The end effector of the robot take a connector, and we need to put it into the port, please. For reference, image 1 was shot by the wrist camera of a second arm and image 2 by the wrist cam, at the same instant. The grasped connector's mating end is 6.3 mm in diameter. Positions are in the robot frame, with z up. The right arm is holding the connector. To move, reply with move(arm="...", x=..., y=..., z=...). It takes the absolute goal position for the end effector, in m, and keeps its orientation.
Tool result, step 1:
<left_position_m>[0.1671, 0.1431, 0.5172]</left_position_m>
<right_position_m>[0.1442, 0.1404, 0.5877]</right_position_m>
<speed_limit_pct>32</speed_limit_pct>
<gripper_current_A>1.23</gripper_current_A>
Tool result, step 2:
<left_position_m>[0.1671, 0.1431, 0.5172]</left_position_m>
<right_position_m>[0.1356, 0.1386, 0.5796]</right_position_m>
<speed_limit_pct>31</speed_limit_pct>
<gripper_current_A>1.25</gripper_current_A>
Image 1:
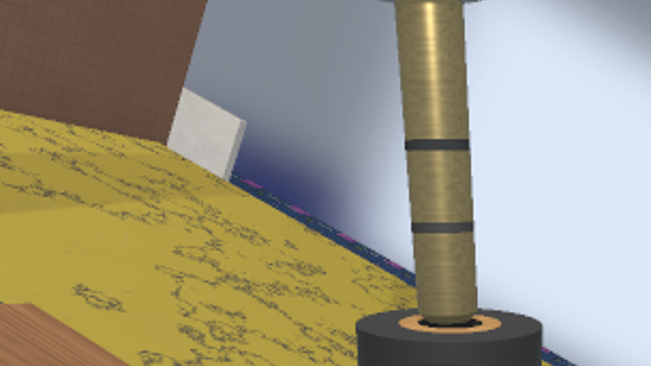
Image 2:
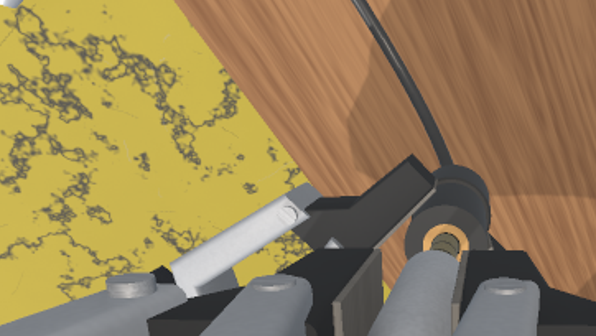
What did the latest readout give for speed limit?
31%

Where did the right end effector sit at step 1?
[0.1442, 0.1404, 0.5877]
